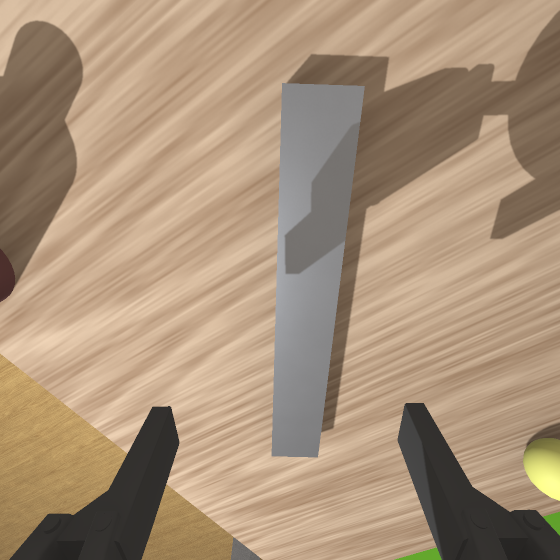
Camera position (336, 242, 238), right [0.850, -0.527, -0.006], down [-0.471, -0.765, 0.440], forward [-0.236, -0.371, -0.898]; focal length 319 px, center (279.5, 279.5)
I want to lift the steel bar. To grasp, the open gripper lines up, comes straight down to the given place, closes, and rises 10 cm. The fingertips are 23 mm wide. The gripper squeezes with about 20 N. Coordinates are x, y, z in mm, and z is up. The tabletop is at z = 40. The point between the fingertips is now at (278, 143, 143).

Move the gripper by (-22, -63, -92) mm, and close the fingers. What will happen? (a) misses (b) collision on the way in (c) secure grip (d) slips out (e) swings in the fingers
e

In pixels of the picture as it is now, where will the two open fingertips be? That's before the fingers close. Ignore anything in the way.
(241, 383) and (365, 382)

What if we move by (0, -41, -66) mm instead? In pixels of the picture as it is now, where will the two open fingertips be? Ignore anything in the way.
(245, 378) and (391, 376)

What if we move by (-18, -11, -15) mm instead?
(172, 426) and (366, 424)

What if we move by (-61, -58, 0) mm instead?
(157, 529) and (335, 528)

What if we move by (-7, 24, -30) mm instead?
(152, 349) and (348, 346)

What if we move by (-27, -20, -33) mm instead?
(178, 414) and (349, 412)

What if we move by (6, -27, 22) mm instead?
(215, 507) and (460, 506)

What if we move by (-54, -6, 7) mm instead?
(88, 490) and (300, 488)
